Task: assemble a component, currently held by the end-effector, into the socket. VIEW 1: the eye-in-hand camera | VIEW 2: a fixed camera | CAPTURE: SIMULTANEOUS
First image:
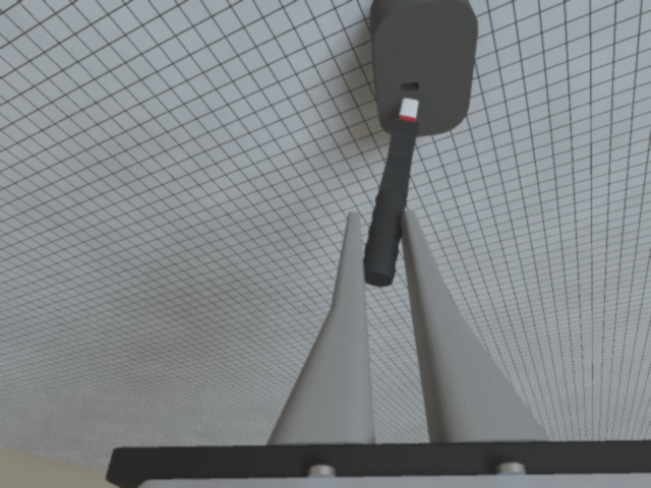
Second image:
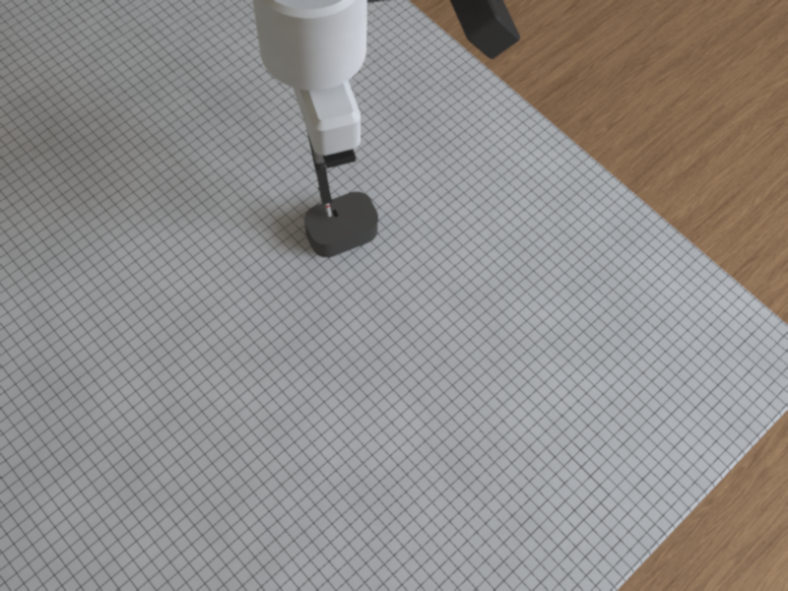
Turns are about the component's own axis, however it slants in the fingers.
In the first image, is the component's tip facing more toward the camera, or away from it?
away
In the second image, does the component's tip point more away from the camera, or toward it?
away
